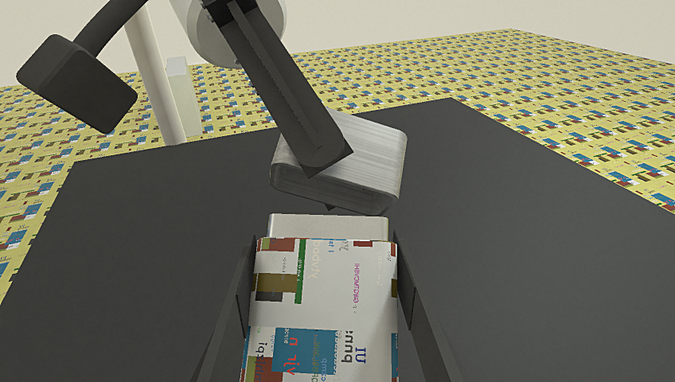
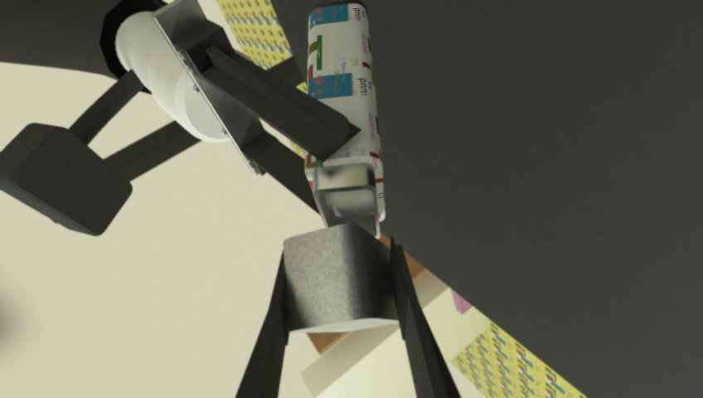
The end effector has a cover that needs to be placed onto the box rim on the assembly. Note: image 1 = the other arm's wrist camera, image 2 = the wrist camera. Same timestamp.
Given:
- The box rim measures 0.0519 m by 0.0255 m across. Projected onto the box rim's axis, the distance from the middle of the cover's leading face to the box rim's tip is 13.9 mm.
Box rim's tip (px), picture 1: [329, 223]
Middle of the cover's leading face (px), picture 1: [331, 192]
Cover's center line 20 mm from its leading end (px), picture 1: [339, 155]
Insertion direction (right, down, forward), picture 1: [-0.05, 0.94, -0.33]
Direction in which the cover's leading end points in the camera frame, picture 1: [-0.20, 0.90, -0.39]
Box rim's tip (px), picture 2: [350, 218]
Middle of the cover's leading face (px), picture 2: [343, 247]
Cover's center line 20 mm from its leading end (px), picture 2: [349, 293]
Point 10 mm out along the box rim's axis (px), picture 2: [351, 238]
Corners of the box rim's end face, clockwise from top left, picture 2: [310, 190], [375, 184], [380, 239], [331, 243]
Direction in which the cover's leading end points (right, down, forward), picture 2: [-0.14, -0.92, 0.36]
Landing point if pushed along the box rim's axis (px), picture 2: [342, 219]
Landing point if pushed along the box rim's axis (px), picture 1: [329, 221]

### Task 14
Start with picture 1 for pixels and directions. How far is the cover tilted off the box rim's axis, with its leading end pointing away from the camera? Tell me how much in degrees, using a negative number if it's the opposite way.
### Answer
-4

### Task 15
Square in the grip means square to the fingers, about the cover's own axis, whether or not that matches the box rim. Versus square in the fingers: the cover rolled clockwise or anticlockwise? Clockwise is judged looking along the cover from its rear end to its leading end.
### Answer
Anticlockwise

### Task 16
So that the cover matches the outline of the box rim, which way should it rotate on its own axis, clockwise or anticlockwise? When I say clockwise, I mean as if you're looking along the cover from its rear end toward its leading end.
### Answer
Clockwise

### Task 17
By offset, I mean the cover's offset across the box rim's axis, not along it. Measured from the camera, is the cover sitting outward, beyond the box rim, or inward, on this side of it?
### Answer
Inward

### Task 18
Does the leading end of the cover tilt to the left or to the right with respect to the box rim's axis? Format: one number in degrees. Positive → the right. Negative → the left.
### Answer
-9
